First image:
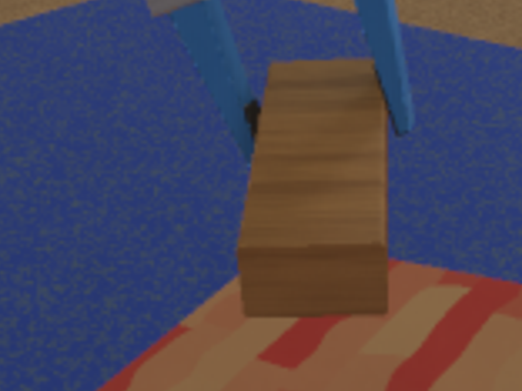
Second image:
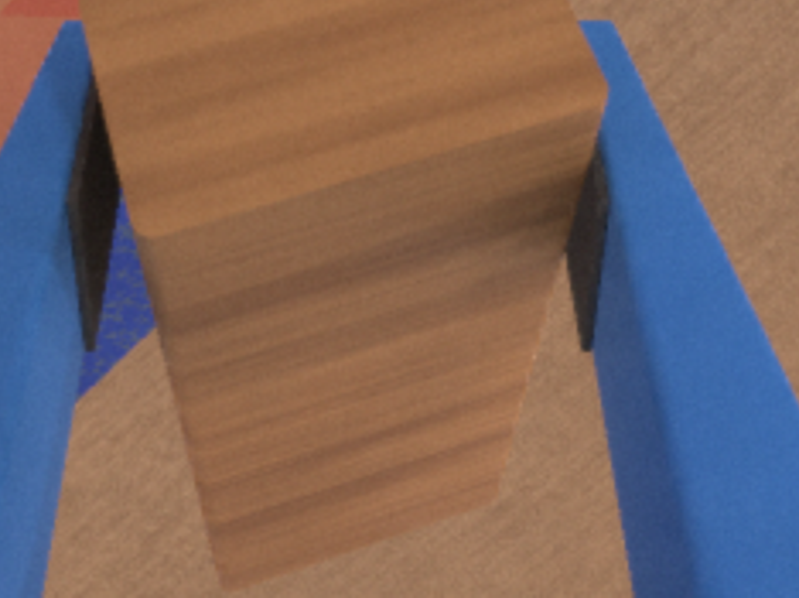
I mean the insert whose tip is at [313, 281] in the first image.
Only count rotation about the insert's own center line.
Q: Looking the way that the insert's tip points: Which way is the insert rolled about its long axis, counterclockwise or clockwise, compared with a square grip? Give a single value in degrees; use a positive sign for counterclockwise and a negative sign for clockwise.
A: 17

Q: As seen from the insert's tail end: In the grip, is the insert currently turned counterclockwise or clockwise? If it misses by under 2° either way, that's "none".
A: counterclockwise

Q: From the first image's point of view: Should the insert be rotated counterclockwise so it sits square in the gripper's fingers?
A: yes

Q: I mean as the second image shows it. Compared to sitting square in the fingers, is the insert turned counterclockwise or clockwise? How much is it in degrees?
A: counterclockwise, 17°
